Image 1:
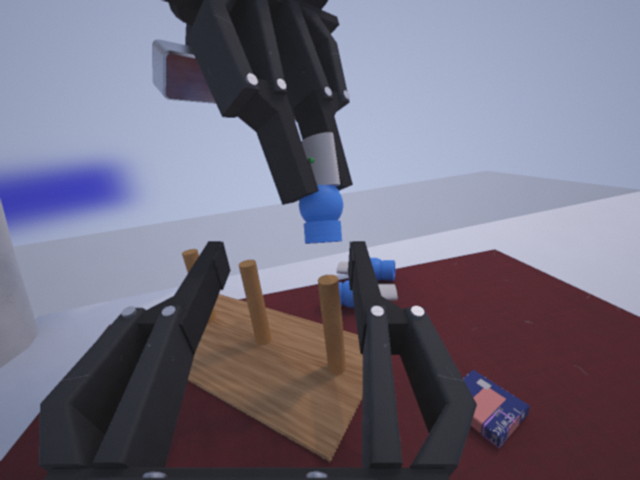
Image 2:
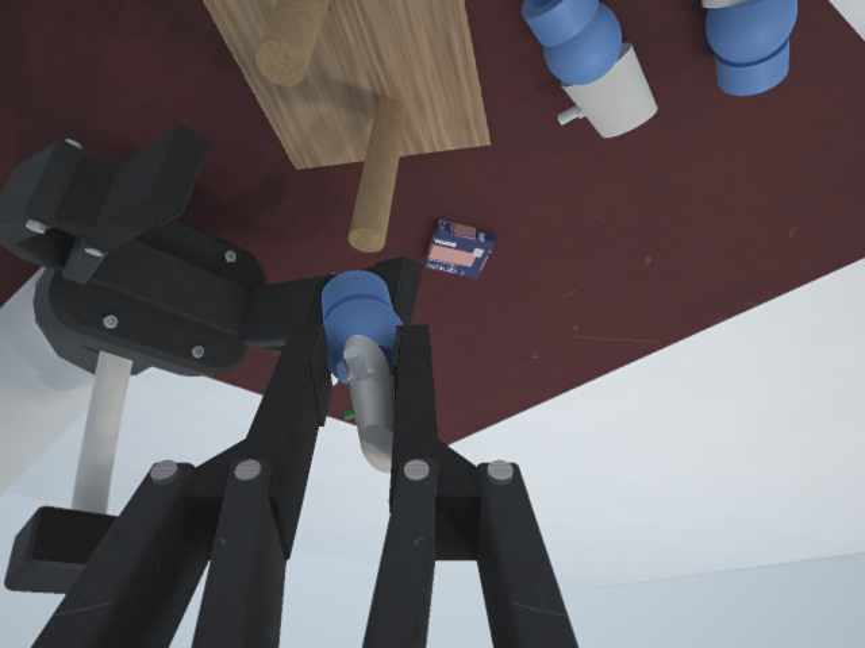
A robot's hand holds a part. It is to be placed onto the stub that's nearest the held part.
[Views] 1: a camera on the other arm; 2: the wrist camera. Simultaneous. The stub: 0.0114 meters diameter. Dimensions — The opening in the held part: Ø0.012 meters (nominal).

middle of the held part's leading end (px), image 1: (323, 242)
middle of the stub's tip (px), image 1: (327, 279)
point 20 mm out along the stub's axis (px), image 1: (324, 245)
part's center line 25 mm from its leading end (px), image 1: (320, 194)
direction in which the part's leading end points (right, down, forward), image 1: [0.07, 1.00, -0.01]
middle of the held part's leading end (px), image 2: (355, 296)
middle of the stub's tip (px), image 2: (366, 240)
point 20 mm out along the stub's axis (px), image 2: (356, 292)
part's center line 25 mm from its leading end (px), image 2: (365, 357)
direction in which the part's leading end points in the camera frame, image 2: [-0.21, -0.67, 0.72]
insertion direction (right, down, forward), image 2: [0.08, -0.84, 0.54]
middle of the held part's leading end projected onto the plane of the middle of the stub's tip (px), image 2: (366, 240)
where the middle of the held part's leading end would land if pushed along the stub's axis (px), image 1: (327, 279)

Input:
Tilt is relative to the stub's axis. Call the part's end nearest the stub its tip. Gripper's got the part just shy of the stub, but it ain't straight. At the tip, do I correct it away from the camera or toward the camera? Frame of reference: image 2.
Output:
Toward

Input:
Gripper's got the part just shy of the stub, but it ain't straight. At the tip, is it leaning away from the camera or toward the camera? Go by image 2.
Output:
Away

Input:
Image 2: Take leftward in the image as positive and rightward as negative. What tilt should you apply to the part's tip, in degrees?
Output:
-13°

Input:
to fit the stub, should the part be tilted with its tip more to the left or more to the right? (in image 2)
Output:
right
